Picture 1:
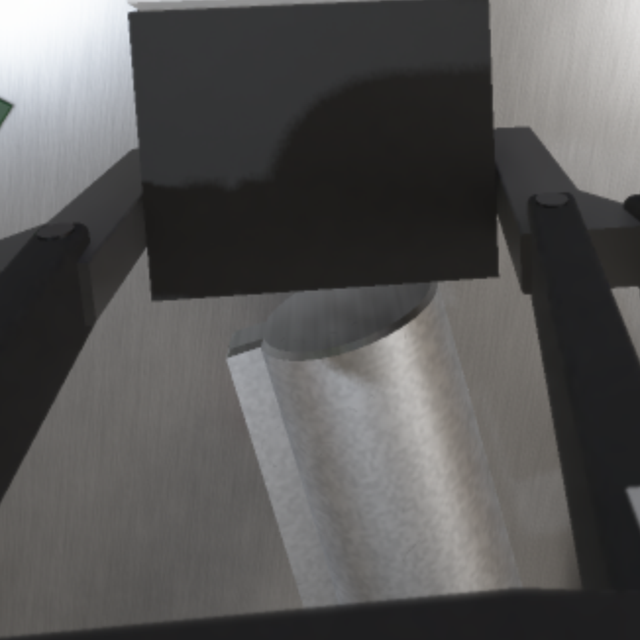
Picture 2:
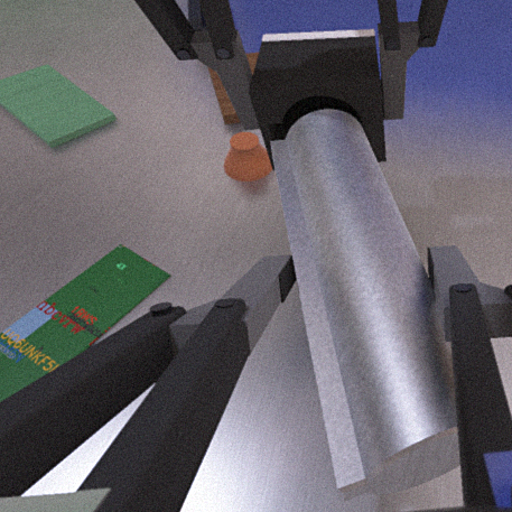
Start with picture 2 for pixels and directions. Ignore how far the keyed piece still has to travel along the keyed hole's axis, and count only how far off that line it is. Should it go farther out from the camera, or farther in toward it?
Farther out from the camera, 2.3 mm.
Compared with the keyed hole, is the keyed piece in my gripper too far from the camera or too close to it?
It's too close to the camera.
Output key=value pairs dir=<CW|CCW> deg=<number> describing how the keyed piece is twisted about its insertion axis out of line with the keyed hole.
dir=CW deg=6
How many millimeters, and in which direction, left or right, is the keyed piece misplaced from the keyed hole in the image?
1.0 mm, right
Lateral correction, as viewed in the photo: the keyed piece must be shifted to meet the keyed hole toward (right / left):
Left
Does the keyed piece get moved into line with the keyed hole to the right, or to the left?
left
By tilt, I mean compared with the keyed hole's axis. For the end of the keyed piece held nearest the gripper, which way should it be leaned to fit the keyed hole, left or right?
left
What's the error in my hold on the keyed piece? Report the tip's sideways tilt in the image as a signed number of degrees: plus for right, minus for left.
-12°
